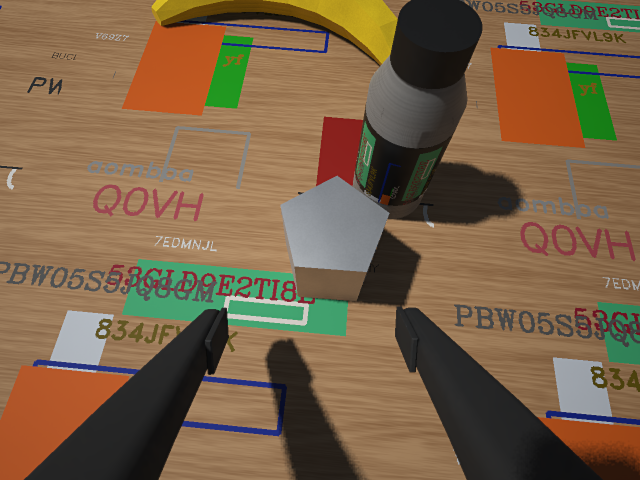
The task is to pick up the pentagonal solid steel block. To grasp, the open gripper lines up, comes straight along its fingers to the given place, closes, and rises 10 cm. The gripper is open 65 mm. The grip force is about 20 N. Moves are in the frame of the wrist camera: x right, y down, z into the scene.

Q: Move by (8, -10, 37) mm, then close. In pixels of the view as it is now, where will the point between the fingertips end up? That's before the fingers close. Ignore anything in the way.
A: (330, 284)

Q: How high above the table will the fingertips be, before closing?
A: 9 mm

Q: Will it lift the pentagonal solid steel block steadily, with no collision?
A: Yes

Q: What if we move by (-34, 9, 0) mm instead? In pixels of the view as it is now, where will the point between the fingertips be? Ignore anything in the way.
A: (225, 344)

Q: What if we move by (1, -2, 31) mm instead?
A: (316, 303)
